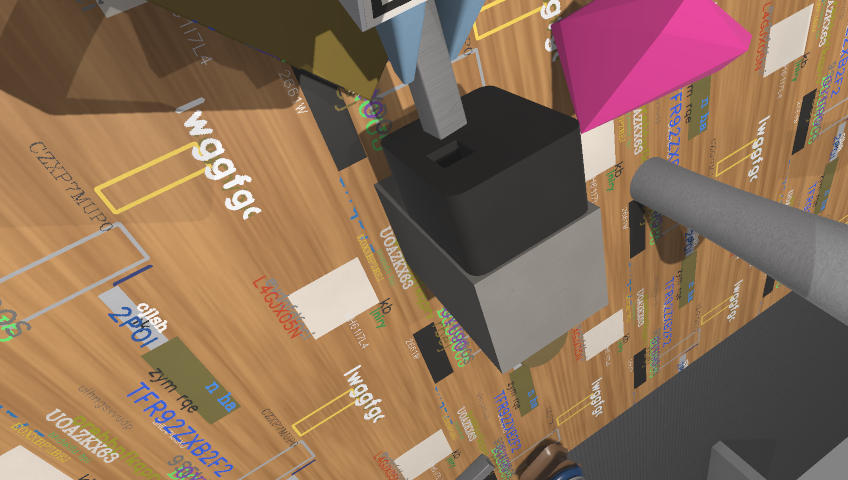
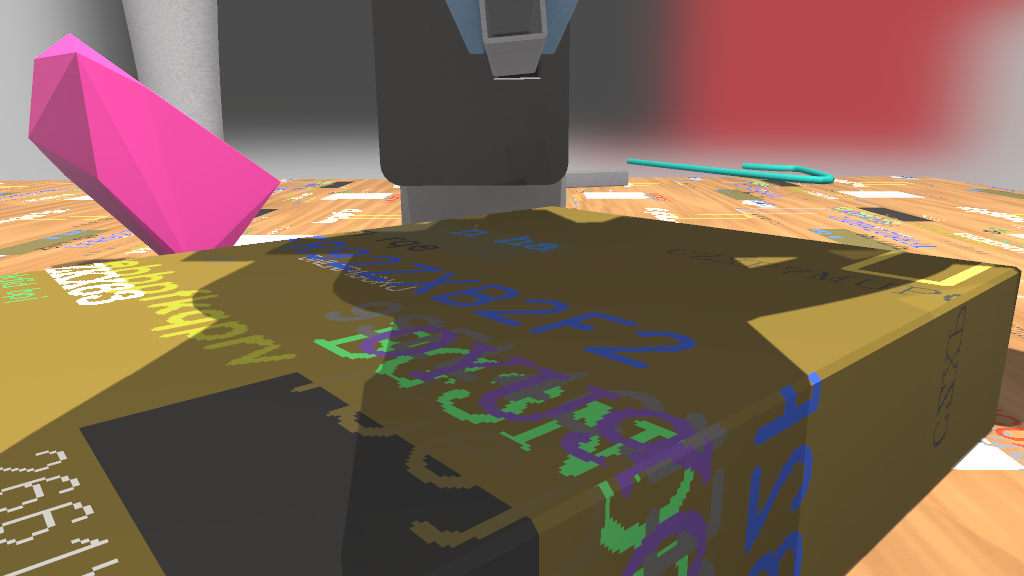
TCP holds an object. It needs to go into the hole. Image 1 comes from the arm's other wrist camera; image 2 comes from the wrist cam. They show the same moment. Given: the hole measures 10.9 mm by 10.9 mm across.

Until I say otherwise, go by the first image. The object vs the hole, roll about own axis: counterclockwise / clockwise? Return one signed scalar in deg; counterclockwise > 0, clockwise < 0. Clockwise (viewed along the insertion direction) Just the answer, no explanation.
5
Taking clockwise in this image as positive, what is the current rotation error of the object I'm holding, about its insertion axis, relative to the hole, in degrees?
-5°
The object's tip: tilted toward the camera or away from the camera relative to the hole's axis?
away
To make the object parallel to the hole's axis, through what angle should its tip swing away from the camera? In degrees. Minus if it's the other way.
-2
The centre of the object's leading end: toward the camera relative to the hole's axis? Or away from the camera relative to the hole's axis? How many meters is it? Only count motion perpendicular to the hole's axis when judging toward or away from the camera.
0.0006 m away
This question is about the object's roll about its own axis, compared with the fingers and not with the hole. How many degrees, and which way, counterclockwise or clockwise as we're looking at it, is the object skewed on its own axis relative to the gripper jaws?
5 degrees counterclockwise
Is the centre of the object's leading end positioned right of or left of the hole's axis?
right
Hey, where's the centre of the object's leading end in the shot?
[445, 126]
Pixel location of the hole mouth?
[450, 153]
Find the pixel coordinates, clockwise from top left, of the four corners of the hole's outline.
[427, 155], [456, 140], [474, 151], [443, 167]
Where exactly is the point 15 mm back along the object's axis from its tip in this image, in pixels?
[431, 79]
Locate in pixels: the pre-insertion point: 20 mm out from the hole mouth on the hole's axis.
[432, 93]
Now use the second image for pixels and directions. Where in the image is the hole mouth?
[517, 54]
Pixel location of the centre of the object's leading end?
[512, 51]
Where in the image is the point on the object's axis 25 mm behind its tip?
[512, 35]
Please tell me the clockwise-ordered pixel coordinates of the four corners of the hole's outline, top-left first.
[494, 30], [539, 29], [539, 77], [494, 77]
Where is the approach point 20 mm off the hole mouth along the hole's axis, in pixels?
[515, 45]
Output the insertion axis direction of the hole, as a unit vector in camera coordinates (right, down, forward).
[0.03, -0.24, 0.97]
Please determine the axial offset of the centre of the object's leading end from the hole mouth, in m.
0.0088
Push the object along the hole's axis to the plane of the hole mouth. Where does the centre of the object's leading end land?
[513, 55]
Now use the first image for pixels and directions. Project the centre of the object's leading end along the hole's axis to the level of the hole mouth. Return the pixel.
[452, 151]
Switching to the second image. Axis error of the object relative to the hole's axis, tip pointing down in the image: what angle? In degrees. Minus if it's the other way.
2
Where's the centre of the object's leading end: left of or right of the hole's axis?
left
